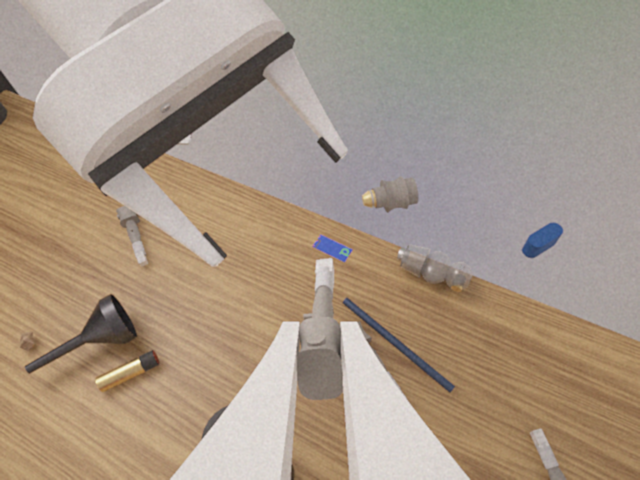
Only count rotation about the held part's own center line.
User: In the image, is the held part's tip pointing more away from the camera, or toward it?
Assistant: away

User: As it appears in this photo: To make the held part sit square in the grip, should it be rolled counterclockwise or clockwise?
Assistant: clockwise
